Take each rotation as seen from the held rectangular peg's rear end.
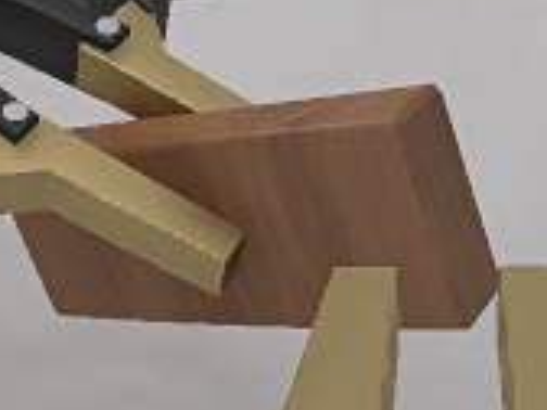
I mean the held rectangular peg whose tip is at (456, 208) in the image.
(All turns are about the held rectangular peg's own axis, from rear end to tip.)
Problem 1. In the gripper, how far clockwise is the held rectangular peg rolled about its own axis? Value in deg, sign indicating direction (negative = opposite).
-12
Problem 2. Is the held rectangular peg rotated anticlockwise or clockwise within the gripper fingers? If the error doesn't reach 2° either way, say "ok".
Anticlockwise
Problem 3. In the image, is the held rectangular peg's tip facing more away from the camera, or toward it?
Toward
